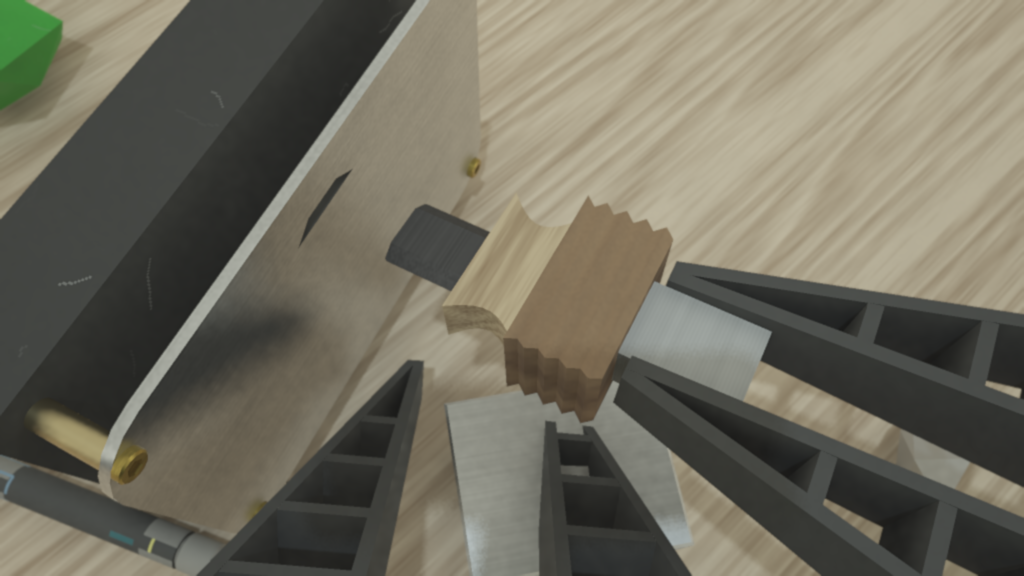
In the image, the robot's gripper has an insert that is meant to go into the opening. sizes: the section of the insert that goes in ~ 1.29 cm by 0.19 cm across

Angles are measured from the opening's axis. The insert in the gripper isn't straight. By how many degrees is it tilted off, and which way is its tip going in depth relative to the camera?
5°, tip away from the camera

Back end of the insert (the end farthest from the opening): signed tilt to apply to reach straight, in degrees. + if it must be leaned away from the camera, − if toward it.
5°

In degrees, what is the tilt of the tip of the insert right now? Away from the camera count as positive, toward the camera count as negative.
+5°

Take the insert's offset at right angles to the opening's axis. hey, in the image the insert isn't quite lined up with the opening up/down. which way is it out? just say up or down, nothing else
up

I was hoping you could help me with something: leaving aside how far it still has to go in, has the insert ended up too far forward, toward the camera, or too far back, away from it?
back

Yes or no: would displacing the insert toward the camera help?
Yes

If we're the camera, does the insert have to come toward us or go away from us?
toward us

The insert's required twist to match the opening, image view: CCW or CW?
CCW

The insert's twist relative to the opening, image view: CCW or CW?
CW
